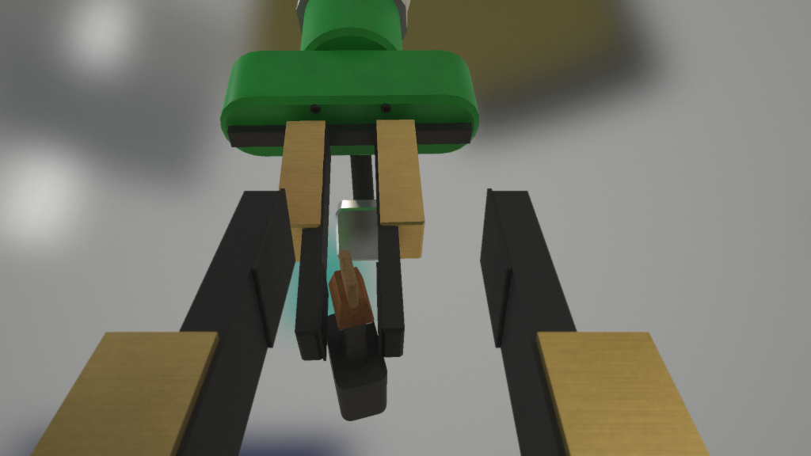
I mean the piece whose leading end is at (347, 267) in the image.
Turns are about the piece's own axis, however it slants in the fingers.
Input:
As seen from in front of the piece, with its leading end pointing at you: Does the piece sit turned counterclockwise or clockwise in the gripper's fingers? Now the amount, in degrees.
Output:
Counterclockwise, 12 degrees

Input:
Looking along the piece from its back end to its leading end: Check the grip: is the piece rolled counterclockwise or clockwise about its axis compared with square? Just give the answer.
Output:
Clockwise

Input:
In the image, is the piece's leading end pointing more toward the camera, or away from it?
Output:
Toward

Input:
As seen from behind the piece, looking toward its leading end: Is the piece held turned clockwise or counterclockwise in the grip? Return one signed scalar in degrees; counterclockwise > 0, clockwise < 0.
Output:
-12

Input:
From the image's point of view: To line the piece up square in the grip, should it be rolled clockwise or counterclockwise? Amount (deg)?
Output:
Clockwise, 12 degrees
